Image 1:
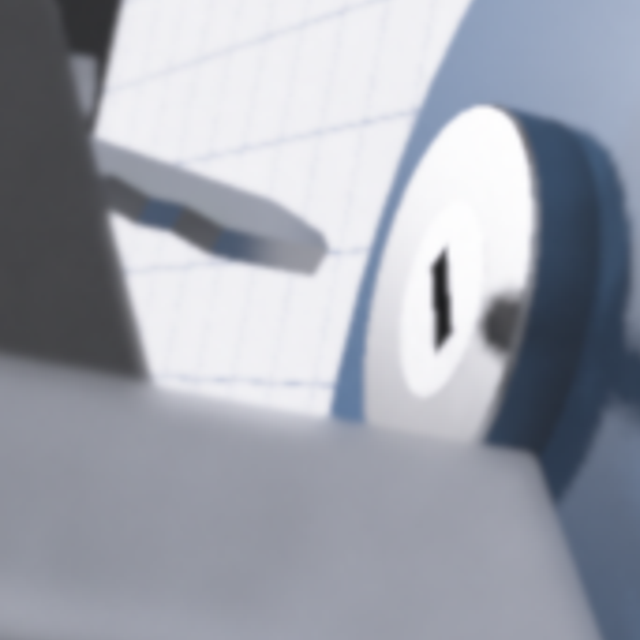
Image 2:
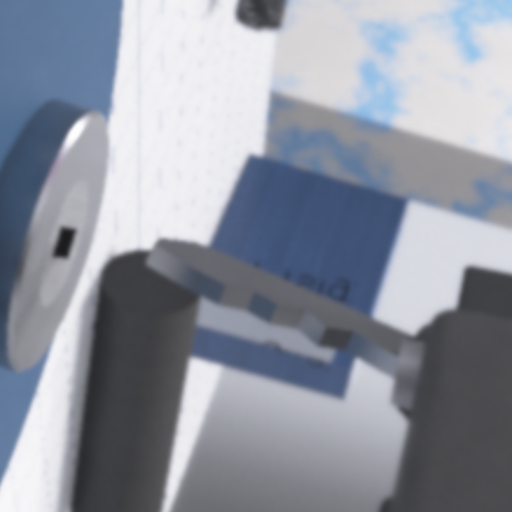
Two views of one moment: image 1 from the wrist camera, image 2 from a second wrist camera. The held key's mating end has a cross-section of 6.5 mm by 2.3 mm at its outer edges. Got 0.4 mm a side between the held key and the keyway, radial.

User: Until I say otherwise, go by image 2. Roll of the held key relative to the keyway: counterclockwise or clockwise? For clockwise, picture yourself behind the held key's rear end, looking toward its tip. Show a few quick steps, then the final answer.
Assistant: Across its tip, its midline runs from (149, 260) to (156, 240)
Matched to the keyway, that would run from (147, 261) to (157, 239)
So it's rolled about 24° counterclockwise
So: counterclockwise
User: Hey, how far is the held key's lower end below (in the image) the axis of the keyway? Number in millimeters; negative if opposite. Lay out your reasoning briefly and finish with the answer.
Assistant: Tip at (152, 250), keyway at (64, 242)
Gap along the axis ≈ 7.7 mm
Pushed straight in, it lands at (74, 227)
Its miss has a component of 17.0 px up in the image
Scale that way ≈ 10.55 px/mm
Offset = 17.0 / 10.55 = 1.6 mm
So: -1.6
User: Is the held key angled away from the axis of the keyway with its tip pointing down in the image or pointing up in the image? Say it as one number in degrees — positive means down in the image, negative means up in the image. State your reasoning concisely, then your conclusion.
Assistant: Tip at (152, 250)
20 mm back along its center line: (346, 333)
If it were straight, that would be at (355, 308)
The difference has a component of 26.7 px down in the image
At about 10.33 px/mm, that's 26.7 / 10.33 = 2.6 mm
Its rear end leans asin(2.6 / 20) = 7° that way, so its tip points up in the image
So: -7
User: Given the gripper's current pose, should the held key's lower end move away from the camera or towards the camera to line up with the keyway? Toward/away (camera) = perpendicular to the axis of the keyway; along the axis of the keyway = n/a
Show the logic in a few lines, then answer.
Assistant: Image 2: tip at (152, 250), keyway at (64, 242)
Image 1: tip at (319, 255), keyway at (442, 298)
Let g be the gap along the axis, d the offset away from image 2's camera, and s the offset downward in image 2
s ≈ -1.6 mm
In image 2 it looks 7.9 mm out along the axis: 0.98 g + 0.21 d = 7.9
In image 1 it looks -0.8 mm across the axis (down is positive): -0.8 d - 0.6 s = -0.8
Solving: g = 7.6 mm, d = 2.2 mm
So: towards
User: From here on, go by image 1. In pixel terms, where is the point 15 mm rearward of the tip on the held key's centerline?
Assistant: (109, 181)
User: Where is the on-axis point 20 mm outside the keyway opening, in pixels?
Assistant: (144, 224)
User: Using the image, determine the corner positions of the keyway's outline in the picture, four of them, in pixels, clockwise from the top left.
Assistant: (449, 239), (455, 334), (434, 359), (429, 264)
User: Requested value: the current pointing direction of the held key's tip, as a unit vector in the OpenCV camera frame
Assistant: [0.91, 0.34, 0.23]
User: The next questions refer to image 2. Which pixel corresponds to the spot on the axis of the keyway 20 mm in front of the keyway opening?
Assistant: (271, 301)
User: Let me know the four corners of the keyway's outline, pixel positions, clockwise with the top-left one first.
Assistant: (60, 225), (77, 228), (67, 259), (50, 257)
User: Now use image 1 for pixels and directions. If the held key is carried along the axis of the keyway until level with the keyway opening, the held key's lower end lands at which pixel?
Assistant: (430, 282)
